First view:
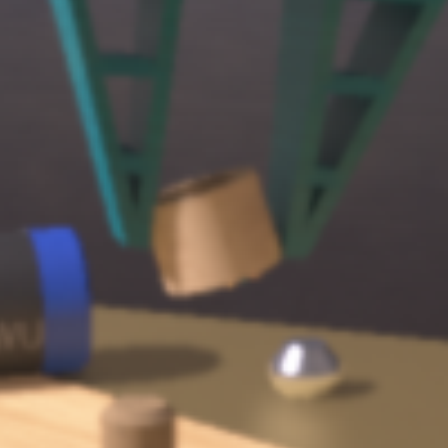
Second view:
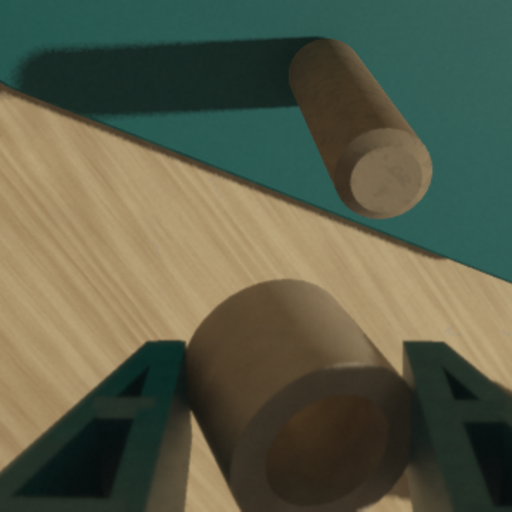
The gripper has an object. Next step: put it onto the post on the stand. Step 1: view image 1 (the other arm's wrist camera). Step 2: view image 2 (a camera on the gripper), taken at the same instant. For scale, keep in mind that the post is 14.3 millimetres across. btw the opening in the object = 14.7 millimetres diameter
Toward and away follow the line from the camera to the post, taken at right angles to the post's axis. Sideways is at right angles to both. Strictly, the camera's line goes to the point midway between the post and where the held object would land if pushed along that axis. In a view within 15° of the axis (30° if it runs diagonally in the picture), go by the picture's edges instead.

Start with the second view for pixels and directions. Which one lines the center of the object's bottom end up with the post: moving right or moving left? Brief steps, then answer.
Leading end at [266, 357], post at [386, 180]
Gap along the axis ≈ 20.7 mm
Pushed straight on, it lands at [250, 274]
Its miss has a component of 160.0 px left
Scale that way ≈ 6.94 px/mm
Offset = 160.0 / 6.94 = 23.1 mm
Answer: right

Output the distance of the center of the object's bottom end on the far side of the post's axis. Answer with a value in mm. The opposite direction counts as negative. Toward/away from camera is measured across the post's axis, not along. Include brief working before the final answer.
The second view: leading end at [266, 357], post at [386, 180]
The first view: leading end at [224, 273], post at [137, 403]
Let g be the gap along the axis, d the offset away from the second view's camera, and s the offset to the right in the second view
s ≈ -23.0 mm
In the second view it looks 12.1 mm out along the axis: 0.47 g + 0.87 d + 0.16 s = 12.1
In the first view it looks 24.6 mm out along the axis: 0.96 g + 0.25 d - 0.13 s = 24.6
Solving: g = 20.7 mm, d = 7.0 mm
Answer: 7.0

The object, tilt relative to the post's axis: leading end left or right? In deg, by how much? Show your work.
Leading end at [266, 357]
10 mm back along its center line: [299, 407]
If it were straight, that would be at [276, 408]
The difference has a component of 21.4 px right
At about 8.61 px/mm, that's 21.4 / 8.61 = 2.5 mm
Its back end leans asin(2.5 / 10) = 14° that way, so its leading end points left
Answer: left, 14 degrees

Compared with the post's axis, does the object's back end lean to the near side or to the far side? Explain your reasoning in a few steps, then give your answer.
If it were straight, the object would be seen about 35° from end-on
It's seen about 42° from end-on
Its back end leans 42 - 35 = 7° to the far side, so its leading end points to the near side
Answer: far side

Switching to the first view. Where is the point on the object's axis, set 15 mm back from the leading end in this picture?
[201, 199]

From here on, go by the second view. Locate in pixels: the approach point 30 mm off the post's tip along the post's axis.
[450, 290]

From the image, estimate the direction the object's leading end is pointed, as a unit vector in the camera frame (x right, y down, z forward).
[-0.31, -0.34, 0.89]

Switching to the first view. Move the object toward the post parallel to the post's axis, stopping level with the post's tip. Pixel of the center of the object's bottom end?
[226, 377]

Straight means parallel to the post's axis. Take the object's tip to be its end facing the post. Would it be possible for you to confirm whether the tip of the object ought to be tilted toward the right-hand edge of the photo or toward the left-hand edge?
It ought to be tilted toward the left-hand edge.

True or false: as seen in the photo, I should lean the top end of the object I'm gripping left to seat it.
False
